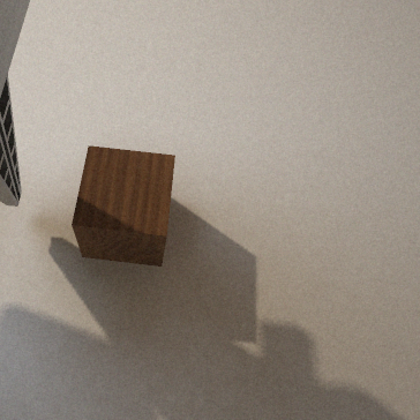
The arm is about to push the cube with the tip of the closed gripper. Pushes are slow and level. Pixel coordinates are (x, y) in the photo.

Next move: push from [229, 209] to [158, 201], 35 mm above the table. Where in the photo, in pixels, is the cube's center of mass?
[126, 208]

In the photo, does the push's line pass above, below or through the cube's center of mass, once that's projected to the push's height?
Through it

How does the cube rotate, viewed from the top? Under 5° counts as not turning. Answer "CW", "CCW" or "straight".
straight
